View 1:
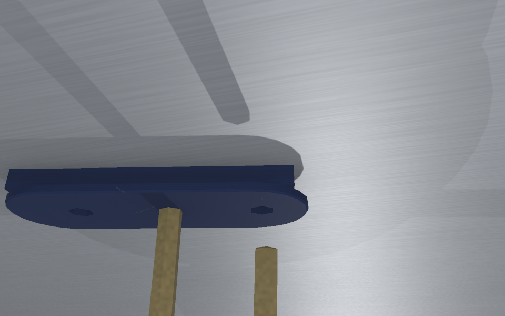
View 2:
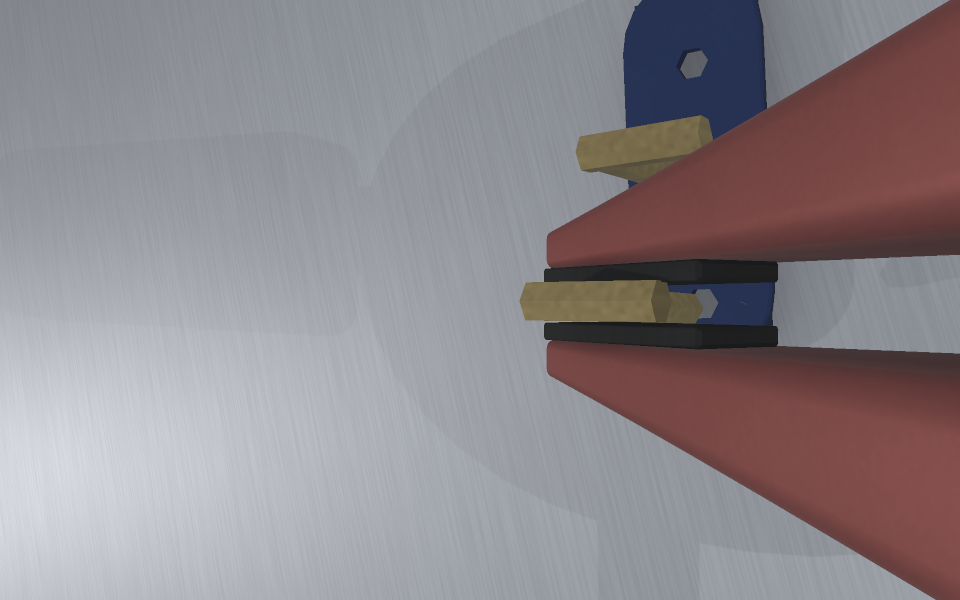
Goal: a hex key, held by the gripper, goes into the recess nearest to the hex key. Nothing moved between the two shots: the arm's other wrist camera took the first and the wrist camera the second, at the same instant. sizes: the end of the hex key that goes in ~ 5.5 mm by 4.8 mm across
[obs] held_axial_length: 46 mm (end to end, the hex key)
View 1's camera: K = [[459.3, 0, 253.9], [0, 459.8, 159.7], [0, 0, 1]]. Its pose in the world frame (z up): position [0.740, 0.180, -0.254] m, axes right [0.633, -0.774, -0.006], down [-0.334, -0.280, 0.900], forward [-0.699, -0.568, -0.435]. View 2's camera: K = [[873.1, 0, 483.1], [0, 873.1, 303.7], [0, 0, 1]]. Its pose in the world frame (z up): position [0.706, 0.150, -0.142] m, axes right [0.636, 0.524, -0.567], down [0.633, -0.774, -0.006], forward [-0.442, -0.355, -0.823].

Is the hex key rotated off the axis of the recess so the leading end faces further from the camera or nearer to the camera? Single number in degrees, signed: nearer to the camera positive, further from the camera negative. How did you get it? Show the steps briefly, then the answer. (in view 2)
If it were straight, the hex key would be seen about 21° from end-on
It's seen about 23° from end-on
Its tail end leans 23 - 21 = 2° further from the camera, so its leading end points nearer to the camera
Answer: 2
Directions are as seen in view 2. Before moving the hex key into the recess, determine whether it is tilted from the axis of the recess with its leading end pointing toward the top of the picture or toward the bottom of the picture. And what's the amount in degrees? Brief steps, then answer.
Leading end at [688, 308]
30 mm back along its center line: [600, 304]
If it were straight, that would be at [606, 308]
The difference has a component of 4.2 px toward the top of the picture
At about 7.32 px/mm, that's 4.2 / 7.32 = 0.6 mm
Its tail end leans asin(0.6 / 30) = 1° that way, so its leading end points toward the bottom of the picture
Answer: Down, 1 degree
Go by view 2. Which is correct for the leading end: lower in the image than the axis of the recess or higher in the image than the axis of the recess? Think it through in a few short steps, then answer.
Leading end at [688, 308], recess at [701, 303]
Gap along the axis ≈ 9.3 mm
Pushed straight in, it lands at [708, 308]
Its miss has a component of 5.1 px toward the bottom of the picture
Scale that way ≈ 5.75 px/mm
Offset = 5.1 / 5.75 = 0.9 mm
Answer: Lower
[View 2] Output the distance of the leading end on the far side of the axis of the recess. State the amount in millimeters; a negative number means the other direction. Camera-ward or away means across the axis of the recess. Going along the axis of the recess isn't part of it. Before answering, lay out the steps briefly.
View 2: leading end at [688, 308], recess at [701, 303]
View 1: leading end at [266, 248], recess at [262, 210]
Let g be the gap along the axis, d the offset away from view 2's camera, and s the offset downward in view 2
s ≈ 0.9 mm
In view 2 it looks 2.1 mm out along the axis: 0.35 g + 0.94 d - 0.01 s = 2.1
In view 1 it looks 8.4 mm out along the axis: 0.94 g + 0.34 d + 0.01 s = 8.4
Solving: g = 9.4 mm, d = -1.2 mm
Answer: -1.2
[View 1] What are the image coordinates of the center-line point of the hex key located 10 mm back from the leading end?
[265, 296]
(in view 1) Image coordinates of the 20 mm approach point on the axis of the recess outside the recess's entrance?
[262, 300]
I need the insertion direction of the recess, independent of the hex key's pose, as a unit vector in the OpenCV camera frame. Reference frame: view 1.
[0.01, -0.90, 0.44]
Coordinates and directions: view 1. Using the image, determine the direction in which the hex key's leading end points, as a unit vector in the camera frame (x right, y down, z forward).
[0.03, -0.91, 0.41]
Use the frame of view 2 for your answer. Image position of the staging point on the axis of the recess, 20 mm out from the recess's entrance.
[655, 302]
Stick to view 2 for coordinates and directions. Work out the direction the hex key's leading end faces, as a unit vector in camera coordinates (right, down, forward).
[0.59, 0.03, 0.81]
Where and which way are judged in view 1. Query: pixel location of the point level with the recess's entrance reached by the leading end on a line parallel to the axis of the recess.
[266, 208]
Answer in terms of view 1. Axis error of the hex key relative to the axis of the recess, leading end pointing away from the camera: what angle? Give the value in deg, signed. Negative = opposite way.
-2
